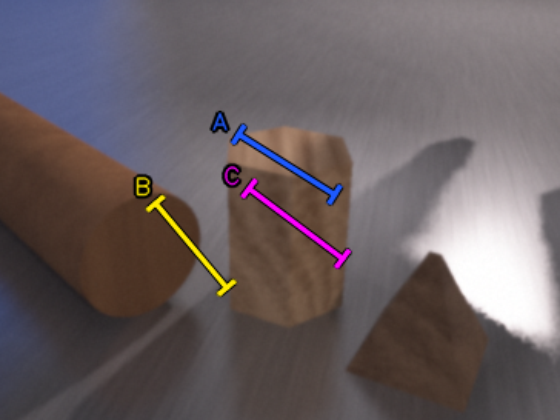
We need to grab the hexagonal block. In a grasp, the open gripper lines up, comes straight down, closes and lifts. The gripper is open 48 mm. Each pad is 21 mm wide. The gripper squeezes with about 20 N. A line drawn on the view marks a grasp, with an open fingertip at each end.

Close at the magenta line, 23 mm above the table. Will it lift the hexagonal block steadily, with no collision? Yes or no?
Yes
